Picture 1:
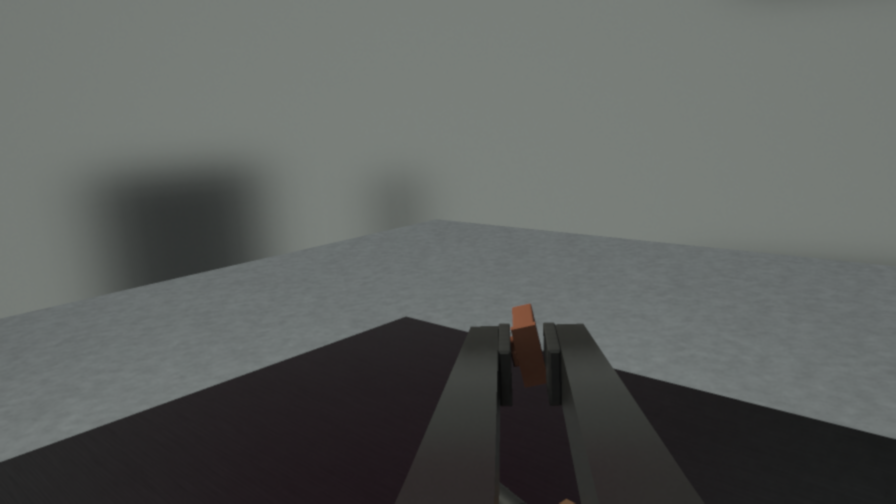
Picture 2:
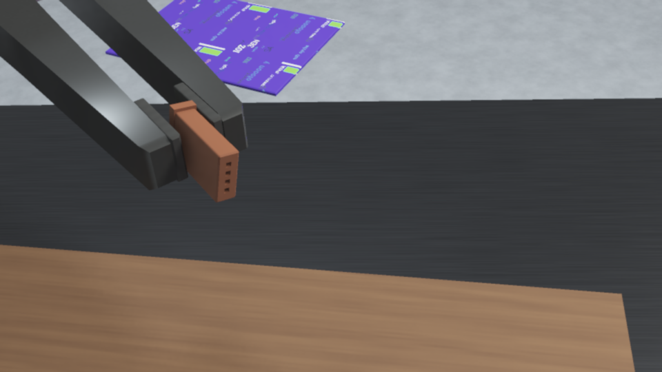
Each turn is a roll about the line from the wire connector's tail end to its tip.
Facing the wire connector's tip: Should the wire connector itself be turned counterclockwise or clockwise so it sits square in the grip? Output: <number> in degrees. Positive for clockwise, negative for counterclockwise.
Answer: -11
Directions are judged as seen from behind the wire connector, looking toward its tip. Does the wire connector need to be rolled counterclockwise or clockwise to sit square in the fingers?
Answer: Clockwise
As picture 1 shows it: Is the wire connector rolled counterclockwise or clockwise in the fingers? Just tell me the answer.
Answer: Counterclockwise
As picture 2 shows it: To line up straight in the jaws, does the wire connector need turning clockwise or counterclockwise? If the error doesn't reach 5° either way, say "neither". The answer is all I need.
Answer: Counterclockwise
